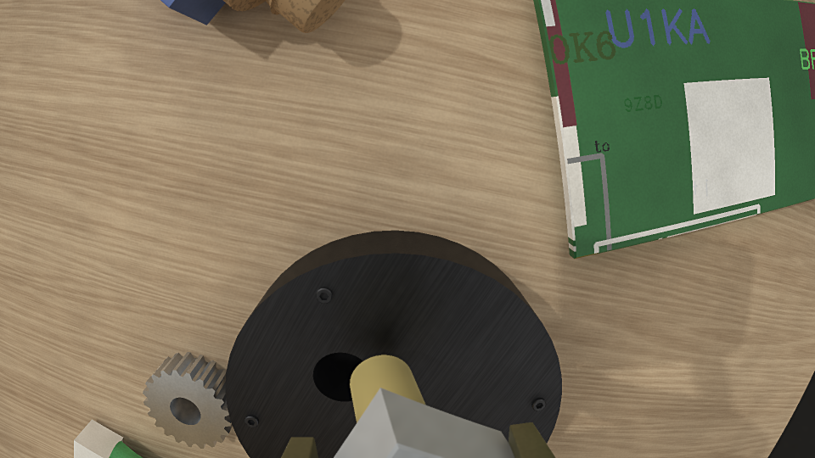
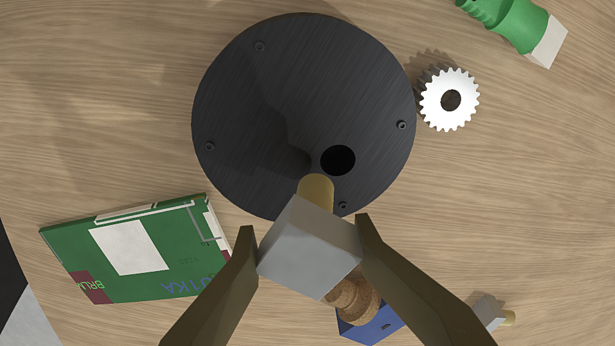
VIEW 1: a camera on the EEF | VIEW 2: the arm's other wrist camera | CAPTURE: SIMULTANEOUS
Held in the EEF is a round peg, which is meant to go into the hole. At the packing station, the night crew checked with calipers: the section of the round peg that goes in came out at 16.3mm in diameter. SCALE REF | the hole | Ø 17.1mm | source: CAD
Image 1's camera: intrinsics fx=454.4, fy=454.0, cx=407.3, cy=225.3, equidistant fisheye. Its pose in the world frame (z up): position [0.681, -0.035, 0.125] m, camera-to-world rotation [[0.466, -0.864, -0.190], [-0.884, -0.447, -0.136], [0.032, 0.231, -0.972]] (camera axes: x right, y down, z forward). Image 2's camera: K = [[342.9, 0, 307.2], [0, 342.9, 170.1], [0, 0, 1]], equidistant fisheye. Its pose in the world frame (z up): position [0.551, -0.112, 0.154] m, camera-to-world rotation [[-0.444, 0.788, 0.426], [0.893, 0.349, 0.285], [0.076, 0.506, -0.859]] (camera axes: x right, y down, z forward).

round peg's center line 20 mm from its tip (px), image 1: (394, 424)
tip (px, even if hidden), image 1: (380, 378)
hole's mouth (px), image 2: (337, 160)
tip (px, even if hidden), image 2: (316, 186)
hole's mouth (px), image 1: (342, 377)
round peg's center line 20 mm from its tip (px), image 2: (312, 213)
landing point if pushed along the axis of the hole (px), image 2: (314, 174)
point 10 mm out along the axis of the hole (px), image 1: (338, 397)
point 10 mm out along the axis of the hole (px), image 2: (341, 171)
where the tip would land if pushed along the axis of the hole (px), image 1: (381, 358)
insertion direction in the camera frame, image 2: [-0.08, -0.51, 0.86]
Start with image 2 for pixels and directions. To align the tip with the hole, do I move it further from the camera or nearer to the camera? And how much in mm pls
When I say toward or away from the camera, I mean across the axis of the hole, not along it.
4.1 mm nearer
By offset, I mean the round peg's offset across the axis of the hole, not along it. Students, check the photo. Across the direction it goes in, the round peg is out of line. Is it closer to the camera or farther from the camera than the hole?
Farther
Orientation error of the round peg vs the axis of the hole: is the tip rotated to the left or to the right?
right
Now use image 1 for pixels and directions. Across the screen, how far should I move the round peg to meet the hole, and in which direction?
10.4 mm to the left
